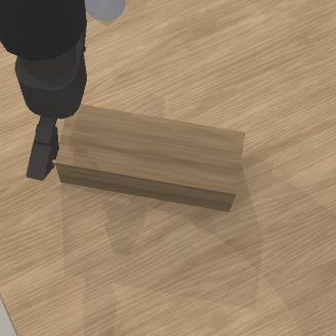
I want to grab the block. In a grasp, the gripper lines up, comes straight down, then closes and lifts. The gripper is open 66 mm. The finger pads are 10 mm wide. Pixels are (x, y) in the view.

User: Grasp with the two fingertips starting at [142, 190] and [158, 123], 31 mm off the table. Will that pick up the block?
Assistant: Yes
